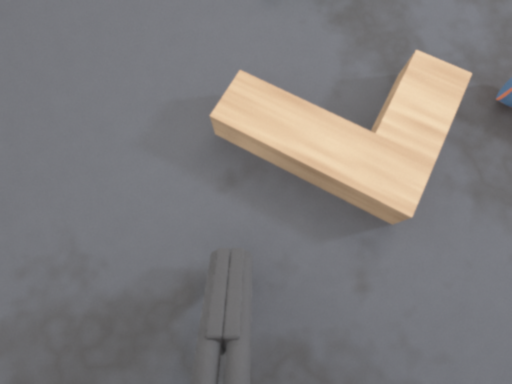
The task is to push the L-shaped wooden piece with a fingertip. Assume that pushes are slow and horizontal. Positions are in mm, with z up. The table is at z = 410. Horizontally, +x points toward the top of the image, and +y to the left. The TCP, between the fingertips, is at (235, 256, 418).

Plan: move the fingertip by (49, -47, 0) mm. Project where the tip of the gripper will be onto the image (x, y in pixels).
(344, 140)

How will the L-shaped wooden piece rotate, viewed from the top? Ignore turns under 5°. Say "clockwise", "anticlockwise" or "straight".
straight
